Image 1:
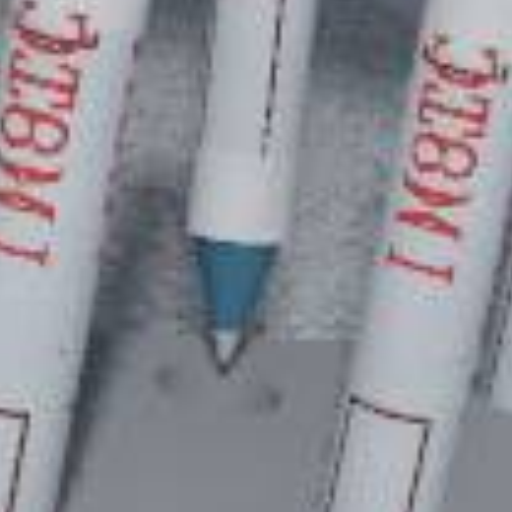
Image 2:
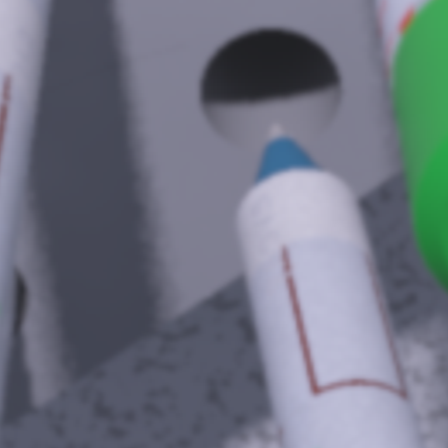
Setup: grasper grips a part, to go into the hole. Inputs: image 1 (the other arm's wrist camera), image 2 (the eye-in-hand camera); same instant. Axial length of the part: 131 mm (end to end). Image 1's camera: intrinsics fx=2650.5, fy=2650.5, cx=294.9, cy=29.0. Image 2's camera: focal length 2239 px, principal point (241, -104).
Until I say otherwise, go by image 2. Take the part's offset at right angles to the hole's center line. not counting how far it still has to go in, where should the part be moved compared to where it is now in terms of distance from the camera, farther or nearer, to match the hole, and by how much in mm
nearer, 2.8 mm
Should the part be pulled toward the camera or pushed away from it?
pulled
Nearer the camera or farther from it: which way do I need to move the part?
Nearer the camera.
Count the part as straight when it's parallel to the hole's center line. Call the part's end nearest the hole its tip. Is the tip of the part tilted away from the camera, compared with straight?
No
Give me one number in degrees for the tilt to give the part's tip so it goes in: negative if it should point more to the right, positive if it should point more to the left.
-6°
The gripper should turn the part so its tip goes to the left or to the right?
So the tip goes to the right.
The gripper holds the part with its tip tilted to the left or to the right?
The tip is tilted to the left.
